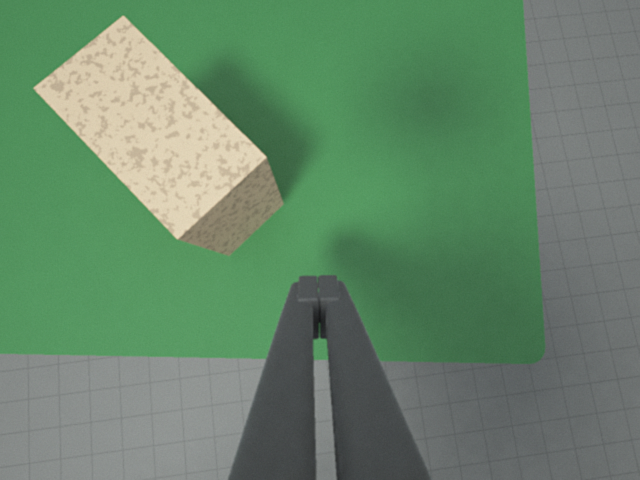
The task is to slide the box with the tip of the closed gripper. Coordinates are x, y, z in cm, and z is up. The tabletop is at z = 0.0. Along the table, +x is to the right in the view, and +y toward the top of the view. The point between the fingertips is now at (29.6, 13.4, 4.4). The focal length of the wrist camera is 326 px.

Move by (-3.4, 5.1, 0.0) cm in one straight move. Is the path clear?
No.

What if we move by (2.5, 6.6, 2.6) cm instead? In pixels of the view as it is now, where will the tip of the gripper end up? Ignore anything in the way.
(399, 79)
